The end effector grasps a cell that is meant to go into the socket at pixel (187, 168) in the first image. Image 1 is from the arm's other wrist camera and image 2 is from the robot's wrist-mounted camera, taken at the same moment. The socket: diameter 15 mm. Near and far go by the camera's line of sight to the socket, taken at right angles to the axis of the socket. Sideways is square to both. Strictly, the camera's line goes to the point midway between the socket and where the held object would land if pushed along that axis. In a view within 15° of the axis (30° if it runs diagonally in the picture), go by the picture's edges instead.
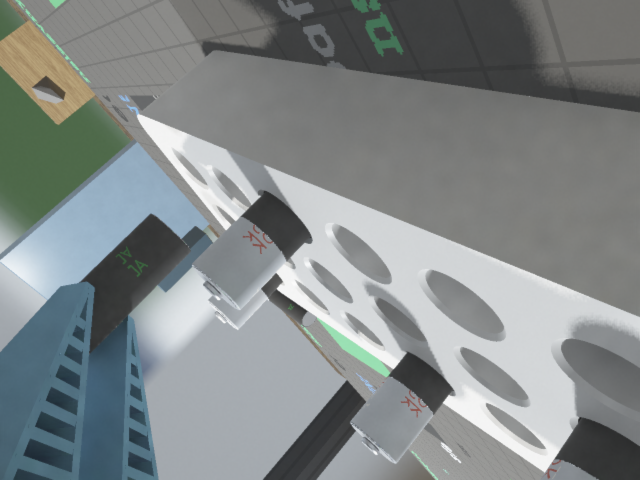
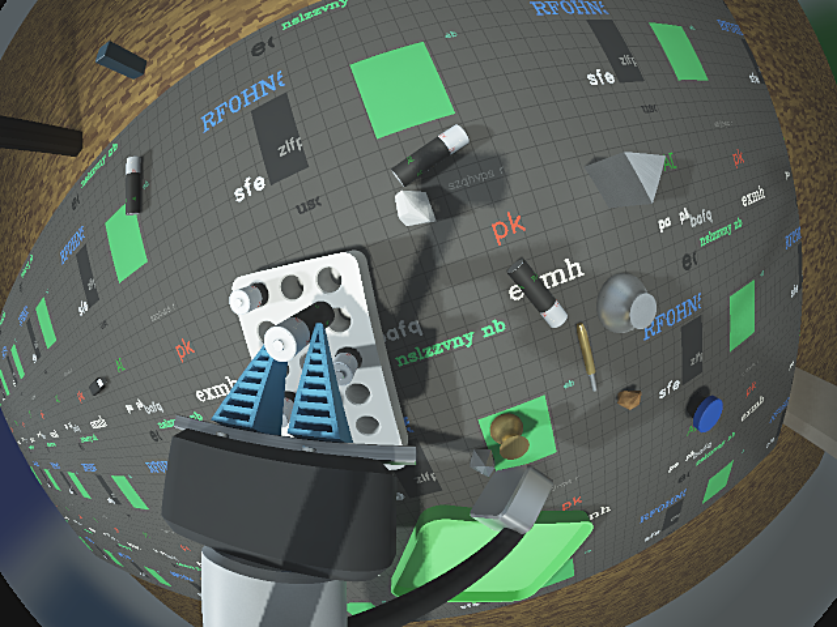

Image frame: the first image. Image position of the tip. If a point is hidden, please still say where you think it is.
(171, 231)
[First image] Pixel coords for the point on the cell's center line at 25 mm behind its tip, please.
(100, 302)
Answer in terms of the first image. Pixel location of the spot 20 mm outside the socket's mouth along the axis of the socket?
(135, 215)
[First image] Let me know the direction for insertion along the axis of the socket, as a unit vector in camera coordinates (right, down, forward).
[0.66, -0.70, 0.27]
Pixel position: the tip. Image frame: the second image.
(322, 314)
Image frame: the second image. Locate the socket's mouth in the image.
(328, 279)
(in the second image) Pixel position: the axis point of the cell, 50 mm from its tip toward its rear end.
(279, 344)
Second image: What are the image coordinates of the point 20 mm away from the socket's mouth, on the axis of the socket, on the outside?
(317, 285)
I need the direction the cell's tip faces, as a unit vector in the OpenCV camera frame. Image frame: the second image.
[0.02, -0.17, 0.99]
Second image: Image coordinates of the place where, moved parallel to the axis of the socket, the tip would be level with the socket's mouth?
(331, 306)
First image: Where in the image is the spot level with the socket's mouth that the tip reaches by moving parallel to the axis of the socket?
(218, 187)
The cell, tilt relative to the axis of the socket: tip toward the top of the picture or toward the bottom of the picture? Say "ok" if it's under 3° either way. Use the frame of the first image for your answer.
ok
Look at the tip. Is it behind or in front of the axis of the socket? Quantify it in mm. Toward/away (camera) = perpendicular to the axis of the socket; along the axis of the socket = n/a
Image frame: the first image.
In front, 12 mm
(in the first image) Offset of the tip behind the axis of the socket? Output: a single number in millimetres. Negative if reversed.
-12
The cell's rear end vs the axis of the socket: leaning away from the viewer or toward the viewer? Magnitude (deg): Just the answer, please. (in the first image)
Away, 2°
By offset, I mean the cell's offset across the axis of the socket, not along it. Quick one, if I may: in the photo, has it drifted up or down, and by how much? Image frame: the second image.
Down, 14 mm
